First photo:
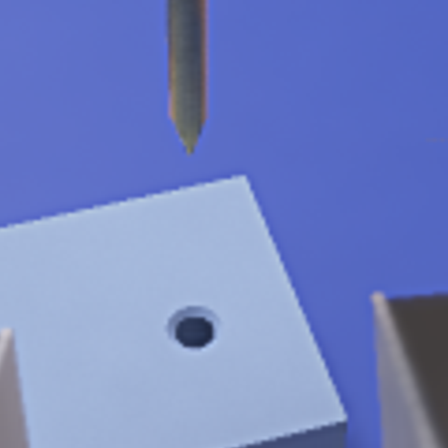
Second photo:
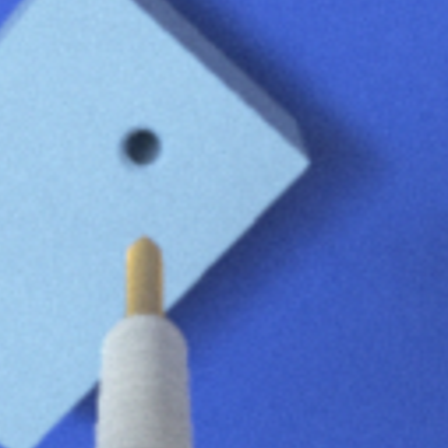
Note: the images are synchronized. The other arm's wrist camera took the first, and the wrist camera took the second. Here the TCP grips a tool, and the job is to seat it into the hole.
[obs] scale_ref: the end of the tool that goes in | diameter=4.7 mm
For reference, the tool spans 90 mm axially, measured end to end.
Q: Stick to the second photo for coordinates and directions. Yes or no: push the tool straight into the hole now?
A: Yes. It's lined up and straight, so guide it straight in.

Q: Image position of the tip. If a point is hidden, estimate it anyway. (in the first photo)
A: (189, 153)

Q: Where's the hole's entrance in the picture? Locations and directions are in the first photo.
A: (194, 327)

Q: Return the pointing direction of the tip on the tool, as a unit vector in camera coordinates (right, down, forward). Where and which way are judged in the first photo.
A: [0.02, 0.66, 0.75]

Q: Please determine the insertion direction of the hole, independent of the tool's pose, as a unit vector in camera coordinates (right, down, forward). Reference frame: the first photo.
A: [0.02, 0.66, 0.75]

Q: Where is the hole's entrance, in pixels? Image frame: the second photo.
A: (143, 150)

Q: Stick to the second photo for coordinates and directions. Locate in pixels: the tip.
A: (144, 236)

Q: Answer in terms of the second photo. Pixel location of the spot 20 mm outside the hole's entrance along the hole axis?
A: (143, 192)

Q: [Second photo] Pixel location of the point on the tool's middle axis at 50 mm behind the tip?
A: (144, 421)

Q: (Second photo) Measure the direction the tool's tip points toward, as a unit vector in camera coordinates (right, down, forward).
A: [0.00, -0.52, 0.85]

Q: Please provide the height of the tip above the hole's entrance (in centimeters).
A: 3.66 cm

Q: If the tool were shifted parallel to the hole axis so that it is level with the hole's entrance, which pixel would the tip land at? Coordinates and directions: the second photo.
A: (144, 152)

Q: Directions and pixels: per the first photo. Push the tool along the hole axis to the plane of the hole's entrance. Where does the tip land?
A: (194, 330)
